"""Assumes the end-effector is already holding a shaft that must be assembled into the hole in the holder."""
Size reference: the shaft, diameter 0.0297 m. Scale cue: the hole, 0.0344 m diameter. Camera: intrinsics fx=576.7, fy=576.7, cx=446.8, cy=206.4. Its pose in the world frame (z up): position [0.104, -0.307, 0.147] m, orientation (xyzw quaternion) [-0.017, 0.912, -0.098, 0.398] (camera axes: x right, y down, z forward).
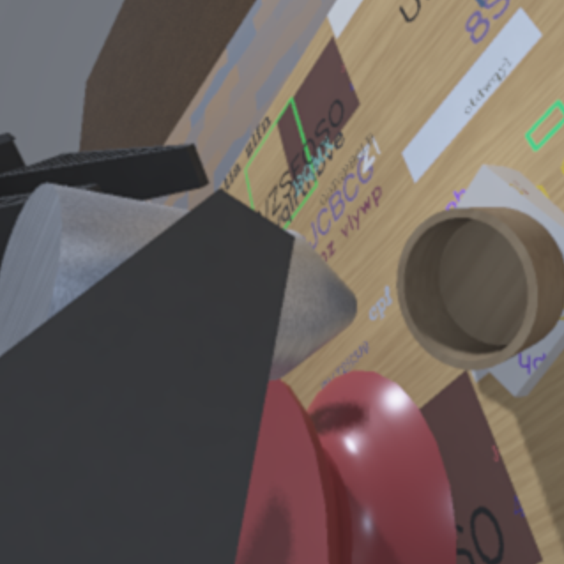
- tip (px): (344, 308)
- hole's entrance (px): (461, 288)
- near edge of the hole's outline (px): (525, 273)
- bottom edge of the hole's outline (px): (479, 359)
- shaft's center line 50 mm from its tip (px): (96, 288)
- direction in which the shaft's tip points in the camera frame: [0.65, 0.19, 0.73]
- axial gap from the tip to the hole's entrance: 22.9 mm
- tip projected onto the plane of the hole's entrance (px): (404, 294)
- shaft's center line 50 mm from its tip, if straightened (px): (116, 363)

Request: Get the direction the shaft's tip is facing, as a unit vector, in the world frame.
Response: [0.10, 0.00, -0.99]

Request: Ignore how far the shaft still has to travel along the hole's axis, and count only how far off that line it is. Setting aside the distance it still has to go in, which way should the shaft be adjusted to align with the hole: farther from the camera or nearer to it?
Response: Nearer

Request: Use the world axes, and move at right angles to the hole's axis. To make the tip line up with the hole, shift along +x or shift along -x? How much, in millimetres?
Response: -x, 16.5 mm

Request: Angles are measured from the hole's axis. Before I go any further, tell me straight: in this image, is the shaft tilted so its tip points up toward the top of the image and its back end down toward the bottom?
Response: No

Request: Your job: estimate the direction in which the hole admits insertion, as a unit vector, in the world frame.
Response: [0.27, -0.21, -0.94]

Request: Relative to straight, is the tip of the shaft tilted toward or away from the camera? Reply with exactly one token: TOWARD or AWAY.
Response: TOWARD

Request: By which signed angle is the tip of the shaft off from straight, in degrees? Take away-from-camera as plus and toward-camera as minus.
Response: -7°
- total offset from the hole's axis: 17.2 mm
